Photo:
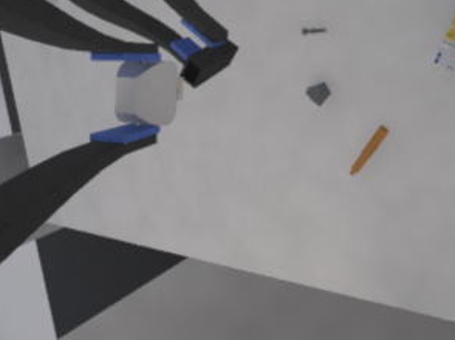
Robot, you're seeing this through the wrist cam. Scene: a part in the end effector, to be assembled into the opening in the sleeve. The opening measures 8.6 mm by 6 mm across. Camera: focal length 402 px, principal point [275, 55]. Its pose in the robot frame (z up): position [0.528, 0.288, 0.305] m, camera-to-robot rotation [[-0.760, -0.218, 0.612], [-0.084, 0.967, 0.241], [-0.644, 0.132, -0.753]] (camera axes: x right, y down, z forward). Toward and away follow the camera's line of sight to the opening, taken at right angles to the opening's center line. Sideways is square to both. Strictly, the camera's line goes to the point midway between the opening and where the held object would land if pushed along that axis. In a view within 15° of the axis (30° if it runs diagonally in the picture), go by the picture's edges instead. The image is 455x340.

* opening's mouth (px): [191, 72]
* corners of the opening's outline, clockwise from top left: [189, 60], [201, 69], [193, 84], [182, 75]
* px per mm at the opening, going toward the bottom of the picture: 2.5
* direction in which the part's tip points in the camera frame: [0.27, 0.01, 0.96]
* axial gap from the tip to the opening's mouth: 1.01 cm
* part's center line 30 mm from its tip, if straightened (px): [118, 124]
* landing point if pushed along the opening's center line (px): [191, 78]
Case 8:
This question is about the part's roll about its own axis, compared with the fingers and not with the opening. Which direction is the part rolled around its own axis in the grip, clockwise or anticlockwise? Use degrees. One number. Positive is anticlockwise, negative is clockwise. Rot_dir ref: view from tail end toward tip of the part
-2
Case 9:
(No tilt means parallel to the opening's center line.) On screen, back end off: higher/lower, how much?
Higher, 12°
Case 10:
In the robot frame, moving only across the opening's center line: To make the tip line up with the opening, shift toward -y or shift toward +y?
-y
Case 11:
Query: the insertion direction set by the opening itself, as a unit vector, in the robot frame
[0.29, -0.13, -0.95]
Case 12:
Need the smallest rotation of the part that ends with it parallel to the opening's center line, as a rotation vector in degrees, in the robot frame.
[-19, 6, -7]
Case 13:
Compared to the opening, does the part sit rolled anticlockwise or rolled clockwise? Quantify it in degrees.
anticlockwise, 35 degrees
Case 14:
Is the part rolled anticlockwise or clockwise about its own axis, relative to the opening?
anticlockwise
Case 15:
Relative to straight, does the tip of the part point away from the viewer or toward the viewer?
away
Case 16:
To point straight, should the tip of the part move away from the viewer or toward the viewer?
toward
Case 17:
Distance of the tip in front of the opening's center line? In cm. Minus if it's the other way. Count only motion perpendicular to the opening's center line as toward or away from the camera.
-0.15
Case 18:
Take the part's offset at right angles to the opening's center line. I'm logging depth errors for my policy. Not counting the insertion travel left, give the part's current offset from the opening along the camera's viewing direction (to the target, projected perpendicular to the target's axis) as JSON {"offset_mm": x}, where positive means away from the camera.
{"offset_mm": 1.5}
